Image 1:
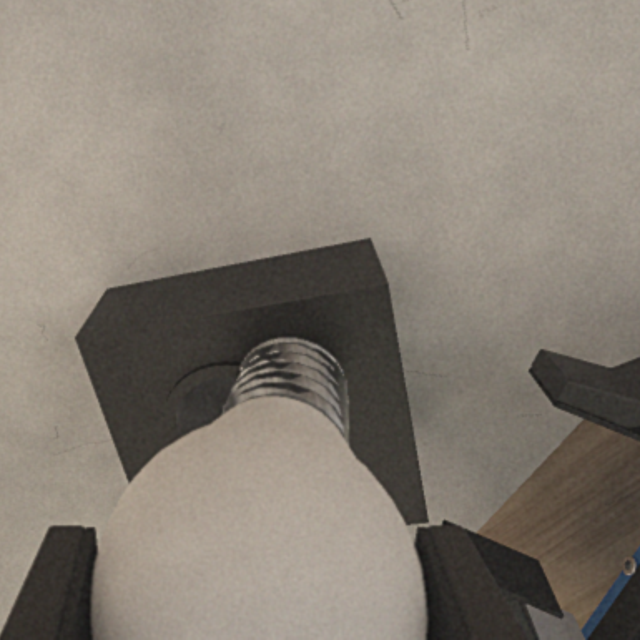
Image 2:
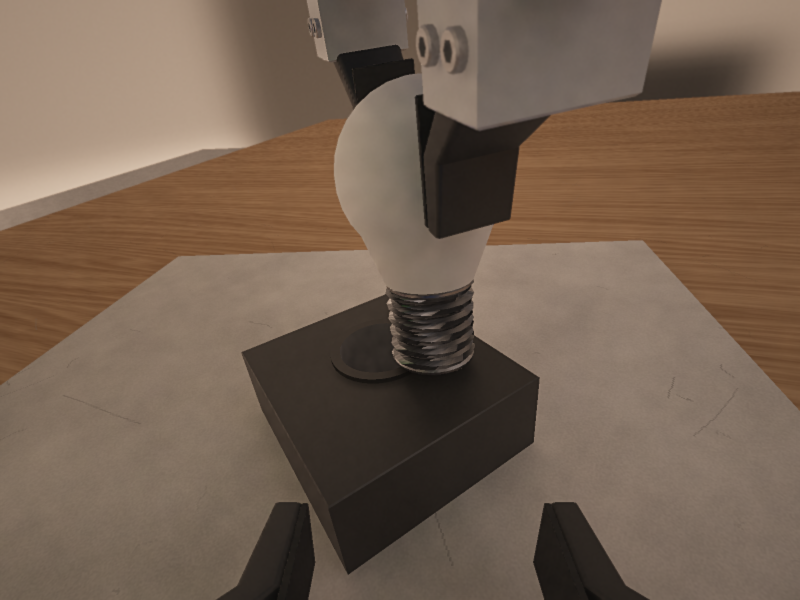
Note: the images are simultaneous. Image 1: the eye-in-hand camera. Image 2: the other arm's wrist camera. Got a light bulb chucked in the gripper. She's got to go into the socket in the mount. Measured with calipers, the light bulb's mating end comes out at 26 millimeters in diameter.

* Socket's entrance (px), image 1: (231, 424)
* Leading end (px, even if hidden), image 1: (291, 384)
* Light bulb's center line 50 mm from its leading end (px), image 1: (260, 559)
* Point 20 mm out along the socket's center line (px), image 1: (223, 485)
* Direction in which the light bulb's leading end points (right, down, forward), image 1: [0.21, -0.30, 0.93]
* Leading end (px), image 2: (433, 354)
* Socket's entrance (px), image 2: (380, 345)
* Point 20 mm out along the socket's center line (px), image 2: (372, 294)
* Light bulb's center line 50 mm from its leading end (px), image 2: (423, 192)
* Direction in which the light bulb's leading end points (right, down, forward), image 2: [0.08, 0.91, 0.40]
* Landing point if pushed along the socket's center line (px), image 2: (433, 358)
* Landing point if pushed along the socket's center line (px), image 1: (291, 380)
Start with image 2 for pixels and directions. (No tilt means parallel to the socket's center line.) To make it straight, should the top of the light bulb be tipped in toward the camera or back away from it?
It should be tipped 7 degrees in toward the camera.
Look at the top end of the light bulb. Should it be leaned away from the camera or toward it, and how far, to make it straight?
Toward the camera, 7 degrees
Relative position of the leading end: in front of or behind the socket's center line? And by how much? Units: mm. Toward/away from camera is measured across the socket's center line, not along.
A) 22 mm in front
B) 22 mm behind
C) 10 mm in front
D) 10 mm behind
C
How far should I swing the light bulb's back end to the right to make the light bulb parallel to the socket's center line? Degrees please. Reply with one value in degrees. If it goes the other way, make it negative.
-1
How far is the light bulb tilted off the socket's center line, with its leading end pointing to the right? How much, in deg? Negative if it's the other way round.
-1
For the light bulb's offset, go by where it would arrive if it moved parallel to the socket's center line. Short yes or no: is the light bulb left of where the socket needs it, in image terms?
No
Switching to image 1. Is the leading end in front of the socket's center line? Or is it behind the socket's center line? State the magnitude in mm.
In front, 14 mm
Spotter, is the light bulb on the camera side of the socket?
Yes
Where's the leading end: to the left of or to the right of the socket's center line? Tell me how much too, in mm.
Right, 14 mm
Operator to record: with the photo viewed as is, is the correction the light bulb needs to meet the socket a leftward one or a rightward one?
Leftward
